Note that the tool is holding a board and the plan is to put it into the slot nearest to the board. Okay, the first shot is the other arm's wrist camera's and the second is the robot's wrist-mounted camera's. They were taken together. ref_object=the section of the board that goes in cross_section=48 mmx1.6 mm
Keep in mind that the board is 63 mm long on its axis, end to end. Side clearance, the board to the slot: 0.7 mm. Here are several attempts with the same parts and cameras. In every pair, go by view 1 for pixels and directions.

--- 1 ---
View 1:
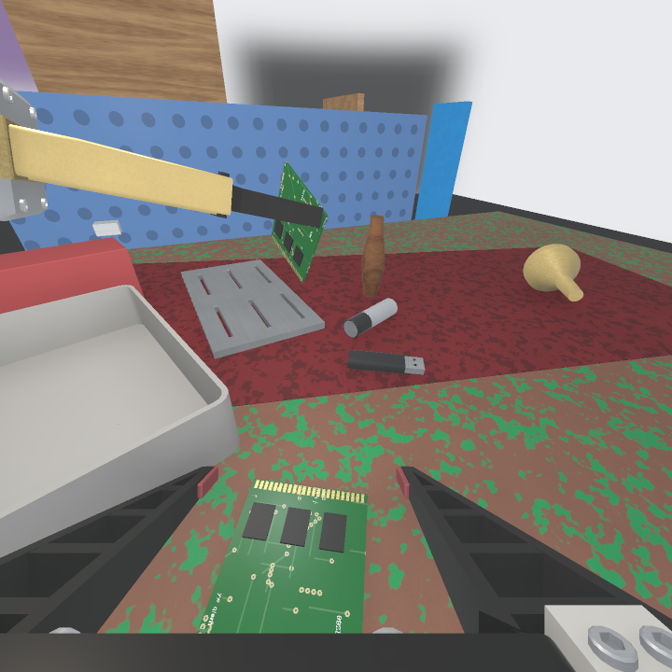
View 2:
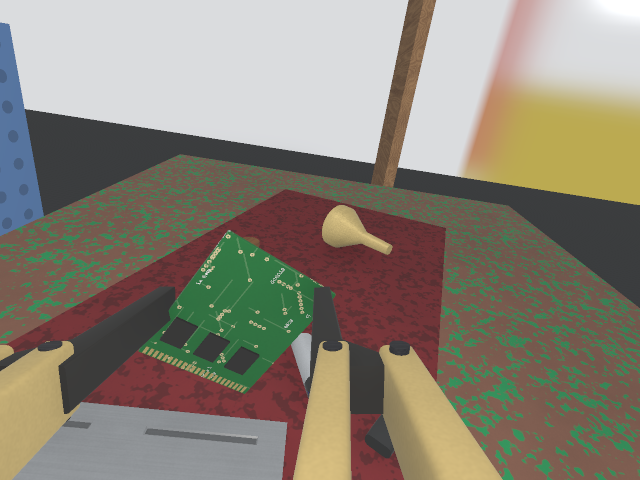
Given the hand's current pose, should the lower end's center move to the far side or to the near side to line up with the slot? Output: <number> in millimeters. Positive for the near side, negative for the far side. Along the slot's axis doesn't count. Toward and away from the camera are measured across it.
3
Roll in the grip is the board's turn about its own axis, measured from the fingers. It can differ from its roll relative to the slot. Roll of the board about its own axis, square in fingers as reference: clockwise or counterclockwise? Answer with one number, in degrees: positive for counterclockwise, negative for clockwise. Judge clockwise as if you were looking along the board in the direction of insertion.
11
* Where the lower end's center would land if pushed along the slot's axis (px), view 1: (289, 302)
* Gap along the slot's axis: 37 mm

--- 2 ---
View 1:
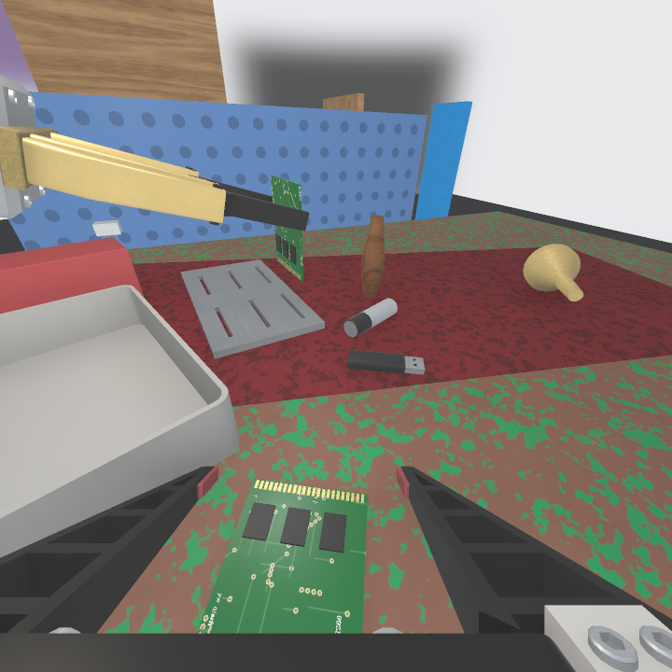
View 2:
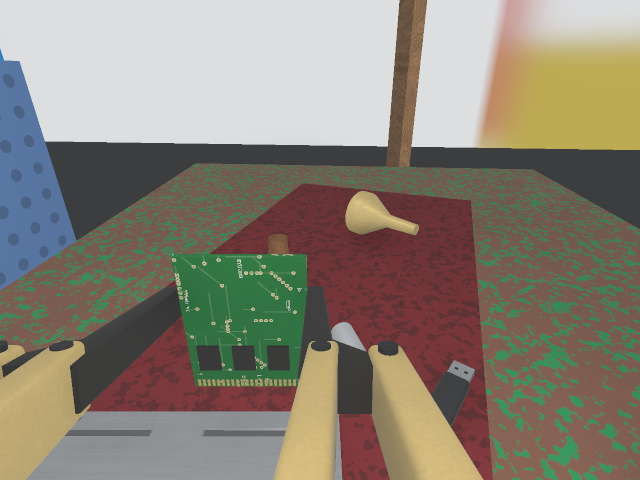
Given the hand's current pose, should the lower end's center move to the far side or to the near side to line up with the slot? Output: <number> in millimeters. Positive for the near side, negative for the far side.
0
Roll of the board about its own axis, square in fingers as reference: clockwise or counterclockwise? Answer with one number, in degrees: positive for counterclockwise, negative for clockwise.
0
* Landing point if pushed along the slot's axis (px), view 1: (291, 304)
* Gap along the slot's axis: 30 mm

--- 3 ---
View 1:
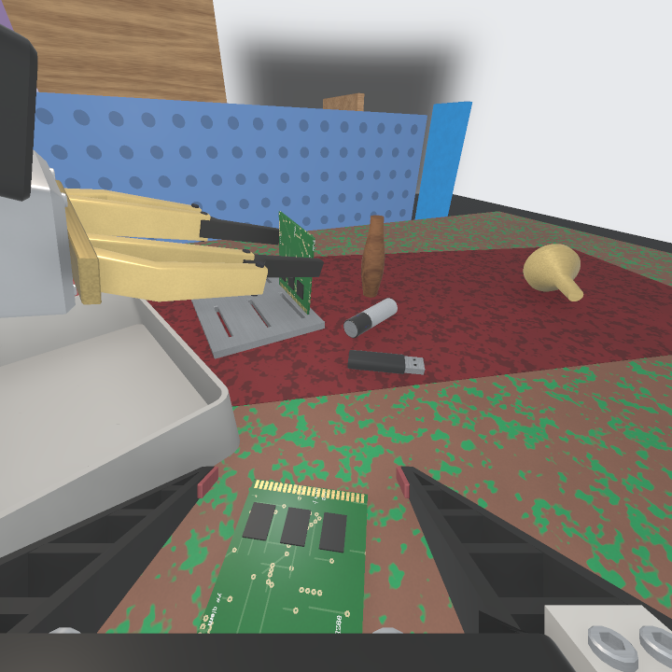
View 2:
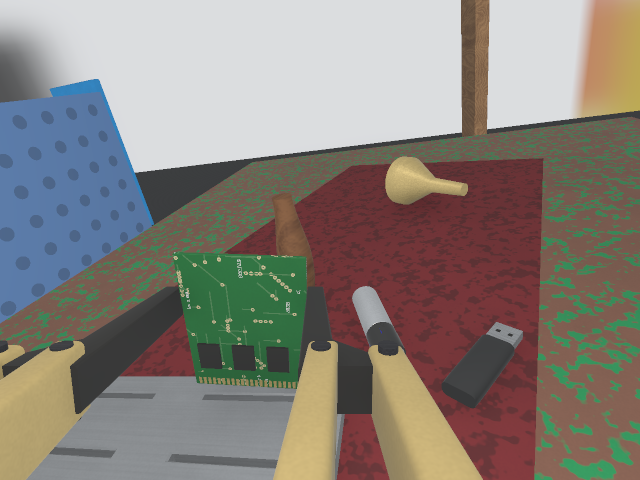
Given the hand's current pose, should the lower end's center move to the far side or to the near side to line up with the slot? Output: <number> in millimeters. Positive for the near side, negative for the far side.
2
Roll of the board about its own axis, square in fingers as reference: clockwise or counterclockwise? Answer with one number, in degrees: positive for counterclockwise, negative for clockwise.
-4
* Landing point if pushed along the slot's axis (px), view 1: (293, 303)
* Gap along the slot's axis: 4 mm
